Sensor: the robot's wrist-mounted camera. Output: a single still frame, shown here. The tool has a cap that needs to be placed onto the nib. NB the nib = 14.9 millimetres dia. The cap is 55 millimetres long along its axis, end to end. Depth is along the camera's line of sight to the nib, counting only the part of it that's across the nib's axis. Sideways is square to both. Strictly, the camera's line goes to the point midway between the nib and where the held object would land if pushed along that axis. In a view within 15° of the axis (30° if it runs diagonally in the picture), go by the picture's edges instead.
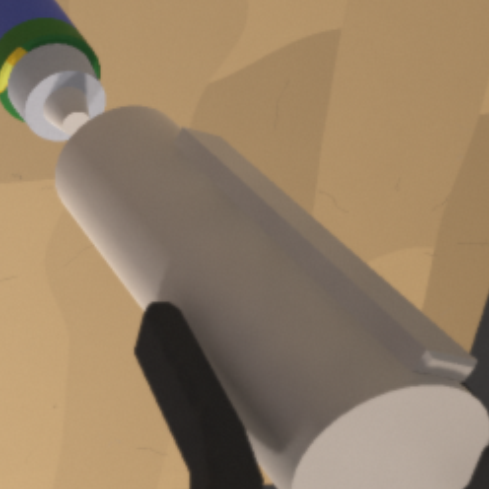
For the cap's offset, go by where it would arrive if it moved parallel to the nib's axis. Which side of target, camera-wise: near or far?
Near.
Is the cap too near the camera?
Yes
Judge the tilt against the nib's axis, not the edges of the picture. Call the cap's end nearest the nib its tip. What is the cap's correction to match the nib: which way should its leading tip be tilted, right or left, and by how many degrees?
Right, 6 degrees
